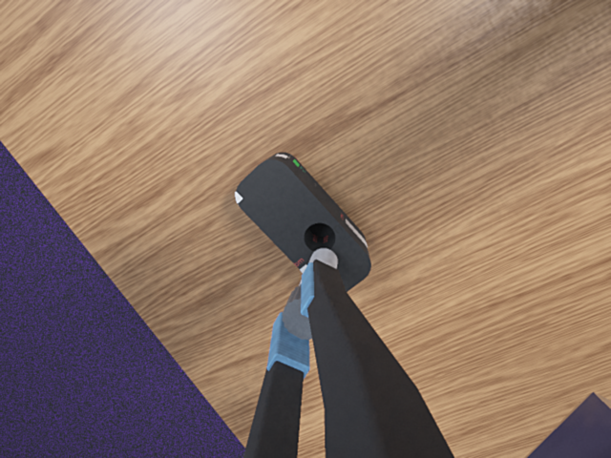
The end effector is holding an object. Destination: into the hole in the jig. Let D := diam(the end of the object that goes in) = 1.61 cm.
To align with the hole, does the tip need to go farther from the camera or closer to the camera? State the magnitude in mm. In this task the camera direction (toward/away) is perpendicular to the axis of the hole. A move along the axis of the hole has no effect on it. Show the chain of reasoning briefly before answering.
Tip at (324,260), hole at (319,238)
Gap along the axis ≈ 5.0 mm
Pushed straight in, it lands at (324,257)
Its miss has a component of 18.4 px farther from the camera
Scale that way ≈ 1.53 px/mm
Offset = 18.4 / 1.53 = 12.0 mm
Answer: Closer, 12.0 mm
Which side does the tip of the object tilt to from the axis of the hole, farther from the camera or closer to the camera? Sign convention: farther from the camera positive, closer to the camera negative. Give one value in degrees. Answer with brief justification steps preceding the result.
Tip at (324,260)
50 mm back along its center line: (311,301)
If it were straight, that would be at (321,303)
The difference has a component of 0.8 px closer to the camera
At about 1.89 px/mm, that's 0.8 / 1.89 = 0.4 mm
Its rear end leans asin(0.4 / 50) = 0° that way
Answer: 0
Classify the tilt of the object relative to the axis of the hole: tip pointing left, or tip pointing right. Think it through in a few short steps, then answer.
Tip at (324,260)
50 mm back along its center line: (311,301)
If it were straight, that would be at (321,303)
The difference has a component of 10.1 px left
At about 2.15 px/mm, that's 10.1 / 2.15 = 4.7 mm
Its rear end leans asin(4.7 / 50) = 5° that way, so its tip points right
Answer: Right
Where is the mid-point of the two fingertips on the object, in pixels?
(305,301)
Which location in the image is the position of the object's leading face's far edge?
(323,271)
